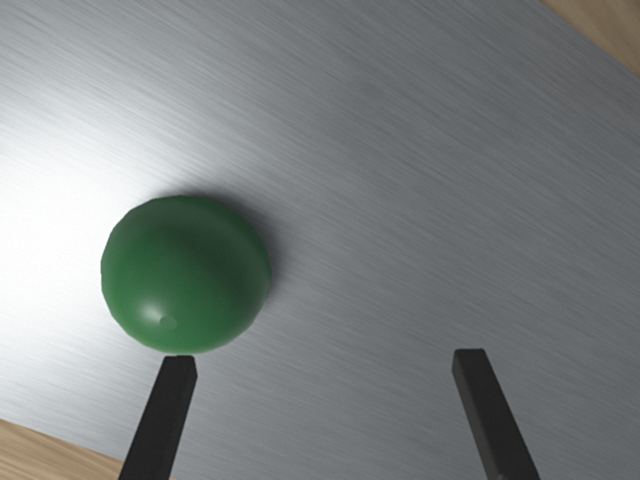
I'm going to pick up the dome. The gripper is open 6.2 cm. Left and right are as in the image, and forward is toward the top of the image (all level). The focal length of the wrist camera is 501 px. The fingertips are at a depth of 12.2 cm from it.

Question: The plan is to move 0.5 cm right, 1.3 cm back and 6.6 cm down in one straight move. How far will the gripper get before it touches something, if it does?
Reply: About 5.4 cm
